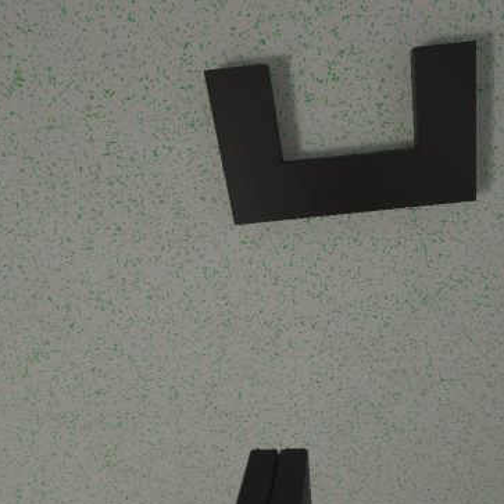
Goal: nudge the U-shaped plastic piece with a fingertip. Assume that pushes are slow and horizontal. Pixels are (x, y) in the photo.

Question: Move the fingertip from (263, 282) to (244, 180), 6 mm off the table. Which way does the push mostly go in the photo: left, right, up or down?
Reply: up

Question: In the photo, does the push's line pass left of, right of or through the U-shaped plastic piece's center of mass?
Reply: Left of it

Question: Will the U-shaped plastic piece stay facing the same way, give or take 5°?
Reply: No
